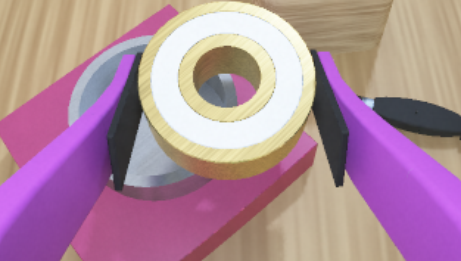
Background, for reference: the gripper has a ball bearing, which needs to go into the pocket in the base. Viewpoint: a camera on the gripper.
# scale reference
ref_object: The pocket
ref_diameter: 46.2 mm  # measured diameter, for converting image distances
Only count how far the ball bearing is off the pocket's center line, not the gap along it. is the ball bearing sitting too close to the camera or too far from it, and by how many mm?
too close to the camera, 11.0 mm
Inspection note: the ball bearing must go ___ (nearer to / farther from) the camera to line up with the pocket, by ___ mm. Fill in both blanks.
Farther from, 11.0 mm
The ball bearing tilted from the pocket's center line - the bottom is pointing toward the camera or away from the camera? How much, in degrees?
Away, 6 degrees
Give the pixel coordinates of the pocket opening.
[150, 105]
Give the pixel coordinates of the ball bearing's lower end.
[227, 101]
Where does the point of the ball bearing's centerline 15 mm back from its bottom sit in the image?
[226, 78]
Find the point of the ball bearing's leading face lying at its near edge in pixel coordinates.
[248, 177]
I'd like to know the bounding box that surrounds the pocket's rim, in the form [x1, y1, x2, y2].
[78, 43, 226, 175]
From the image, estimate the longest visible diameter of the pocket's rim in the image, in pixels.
149 px
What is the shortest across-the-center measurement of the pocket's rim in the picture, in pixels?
130 px
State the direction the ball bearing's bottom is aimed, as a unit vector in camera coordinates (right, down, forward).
[-0.02, 0.53, 0.85]
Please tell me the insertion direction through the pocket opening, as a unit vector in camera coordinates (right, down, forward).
[0.02, 0.61, 0.79]
